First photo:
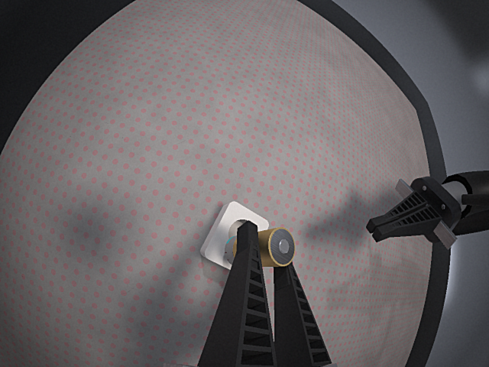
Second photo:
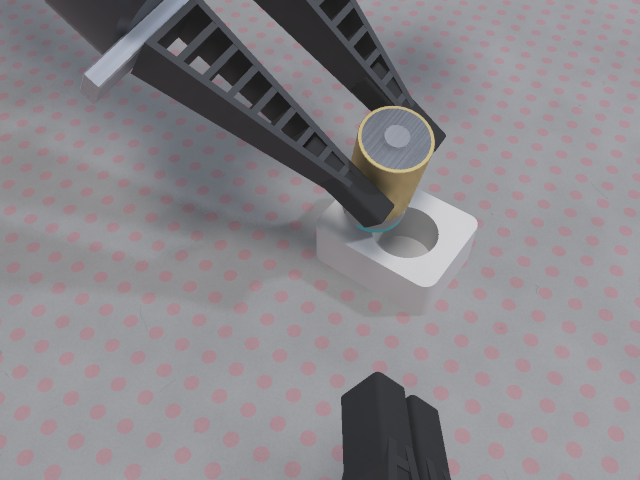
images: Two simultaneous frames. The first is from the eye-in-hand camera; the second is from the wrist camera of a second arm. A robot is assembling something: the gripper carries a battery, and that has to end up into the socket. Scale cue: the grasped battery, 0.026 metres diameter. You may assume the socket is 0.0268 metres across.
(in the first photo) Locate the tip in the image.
(237, 251)
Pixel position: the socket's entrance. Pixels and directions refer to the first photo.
(242, 234)
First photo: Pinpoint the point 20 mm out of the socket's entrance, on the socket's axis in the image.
(252, 234)
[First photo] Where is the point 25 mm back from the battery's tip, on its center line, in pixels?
(257, 249)
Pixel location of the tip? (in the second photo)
(373, 203)
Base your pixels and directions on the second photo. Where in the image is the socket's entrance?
(405, 231)
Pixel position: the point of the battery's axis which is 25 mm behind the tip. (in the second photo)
(383, 174)
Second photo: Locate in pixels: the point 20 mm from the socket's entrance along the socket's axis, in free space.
(410, 197)
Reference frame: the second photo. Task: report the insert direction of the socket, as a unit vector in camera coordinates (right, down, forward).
[0.00, 0.62, 0.78]
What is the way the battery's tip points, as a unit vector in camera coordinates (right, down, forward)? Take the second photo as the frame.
[-0.07, 0.38, 0.92]
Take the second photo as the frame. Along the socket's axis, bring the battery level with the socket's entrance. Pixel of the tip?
(372, 213)
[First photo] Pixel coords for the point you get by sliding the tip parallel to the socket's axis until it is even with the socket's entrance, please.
(234, 250)
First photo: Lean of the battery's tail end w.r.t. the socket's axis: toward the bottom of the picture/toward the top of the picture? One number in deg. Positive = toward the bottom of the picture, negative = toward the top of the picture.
-8
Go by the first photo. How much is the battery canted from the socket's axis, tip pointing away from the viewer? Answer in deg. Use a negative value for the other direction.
-15
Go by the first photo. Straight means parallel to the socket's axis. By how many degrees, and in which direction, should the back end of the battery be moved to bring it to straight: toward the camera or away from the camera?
15°, toward the camera
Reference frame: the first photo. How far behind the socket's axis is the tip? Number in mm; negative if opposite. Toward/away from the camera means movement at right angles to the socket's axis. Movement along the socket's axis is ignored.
-5.8
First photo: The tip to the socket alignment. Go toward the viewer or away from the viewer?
Away
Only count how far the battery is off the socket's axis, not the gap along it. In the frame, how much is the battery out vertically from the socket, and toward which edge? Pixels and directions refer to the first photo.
14.7 mm, toward the bottom edge
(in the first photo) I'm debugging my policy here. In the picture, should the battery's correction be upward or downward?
Upward
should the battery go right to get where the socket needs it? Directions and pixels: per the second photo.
yes
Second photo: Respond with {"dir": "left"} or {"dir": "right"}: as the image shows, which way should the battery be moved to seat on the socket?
{"dir": "right"}
